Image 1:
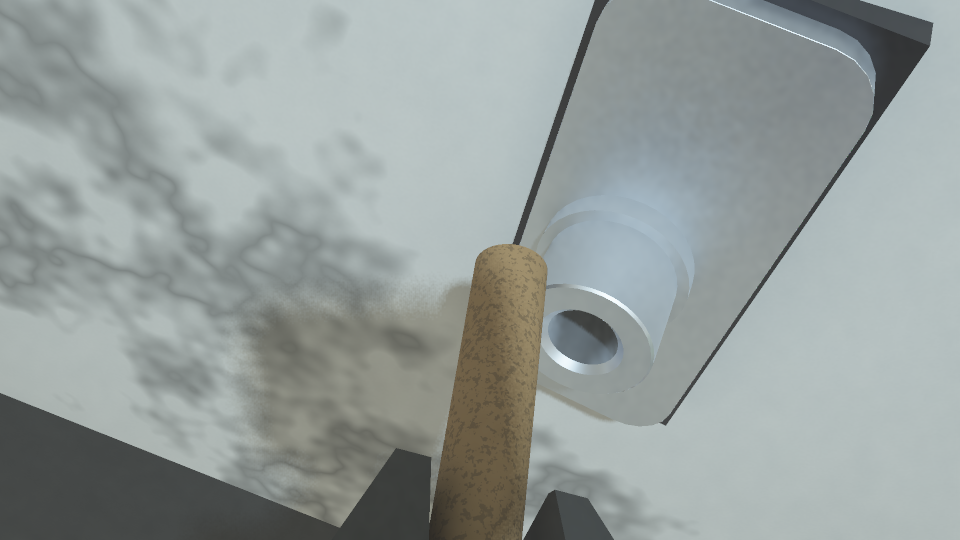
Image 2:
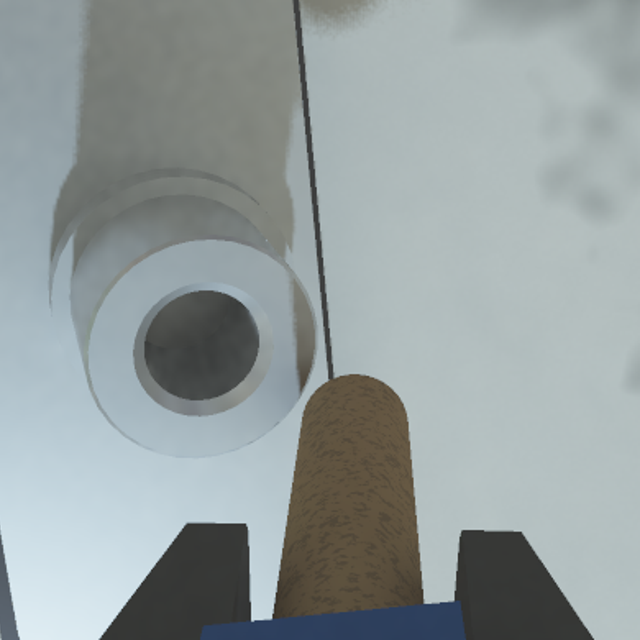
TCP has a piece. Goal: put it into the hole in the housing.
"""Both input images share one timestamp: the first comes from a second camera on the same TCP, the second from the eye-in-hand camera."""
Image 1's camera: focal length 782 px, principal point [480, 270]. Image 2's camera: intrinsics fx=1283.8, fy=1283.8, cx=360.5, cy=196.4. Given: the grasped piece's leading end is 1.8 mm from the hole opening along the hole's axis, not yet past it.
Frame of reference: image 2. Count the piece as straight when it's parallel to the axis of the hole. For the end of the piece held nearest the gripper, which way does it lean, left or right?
left
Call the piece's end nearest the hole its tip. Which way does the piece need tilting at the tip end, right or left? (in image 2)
Left
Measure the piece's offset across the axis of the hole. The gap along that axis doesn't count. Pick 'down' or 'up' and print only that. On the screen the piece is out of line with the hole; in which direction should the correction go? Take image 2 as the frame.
up
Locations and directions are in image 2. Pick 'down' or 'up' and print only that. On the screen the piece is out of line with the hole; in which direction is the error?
down
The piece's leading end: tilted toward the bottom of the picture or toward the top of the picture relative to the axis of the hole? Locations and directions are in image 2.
Down
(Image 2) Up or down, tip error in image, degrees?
Down 4°
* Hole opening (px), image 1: [580, 343]
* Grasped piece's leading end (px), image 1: [511, 268]
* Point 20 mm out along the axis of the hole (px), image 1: [538, 437]
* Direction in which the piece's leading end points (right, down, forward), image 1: [0.13, -0.76, 0.64]
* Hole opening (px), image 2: [204, 350]
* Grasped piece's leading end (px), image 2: [354, 425]
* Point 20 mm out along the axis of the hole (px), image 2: [245, 430]
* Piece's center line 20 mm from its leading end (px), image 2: [352, 504]
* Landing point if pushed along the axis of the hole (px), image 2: [349, 418]
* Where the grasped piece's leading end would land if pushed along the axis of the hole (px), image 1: [515, 261]
